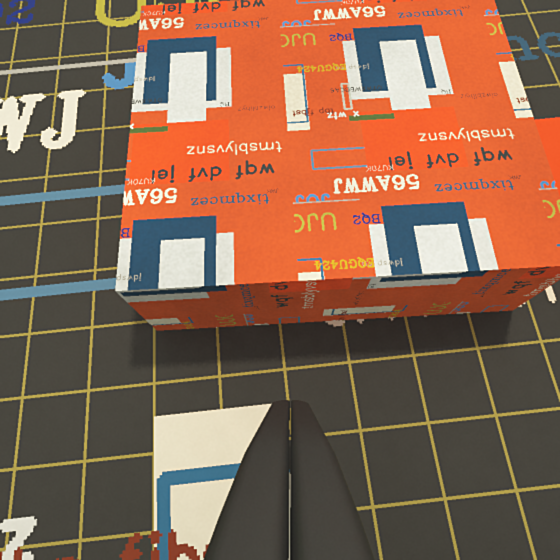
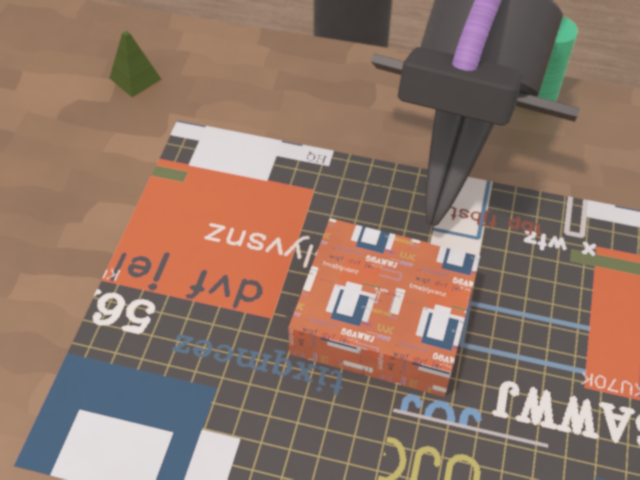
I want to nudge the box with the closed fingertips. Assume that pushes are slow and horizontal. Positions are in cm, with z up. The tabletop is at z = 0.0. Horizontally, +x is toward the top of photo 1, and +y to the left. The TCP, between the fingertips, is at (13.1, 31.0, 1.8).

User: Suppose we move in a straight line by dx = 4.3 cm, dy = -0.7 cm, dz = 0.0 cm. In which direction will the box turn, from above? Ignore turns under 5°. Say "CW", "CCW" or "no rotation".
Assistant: no rotation

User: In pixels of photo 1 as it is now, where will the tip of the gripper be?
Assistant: (316, 228)

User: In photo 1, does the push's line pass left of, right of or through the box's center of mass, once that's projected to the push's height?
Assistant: Through it

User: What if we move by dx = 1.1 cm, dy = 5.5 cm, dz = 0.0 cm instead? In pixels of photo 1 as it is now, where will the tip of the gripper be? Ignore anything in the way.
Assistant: (42, 359)

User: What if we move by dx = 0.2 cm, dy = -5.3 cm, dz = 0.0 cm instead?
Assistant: (542, 399)

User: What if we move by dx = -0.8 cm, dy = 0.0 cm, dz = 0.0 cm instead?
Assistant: (290, 449)

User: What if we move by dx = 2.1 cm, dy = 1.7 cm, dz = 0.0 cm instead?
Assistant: (217, 317)

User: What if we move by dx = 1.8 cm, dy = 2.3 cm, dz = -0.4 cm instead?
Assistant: (193, 333)

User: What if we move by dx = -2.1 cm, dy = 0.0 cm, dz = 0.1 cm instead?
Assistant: (291, 524)
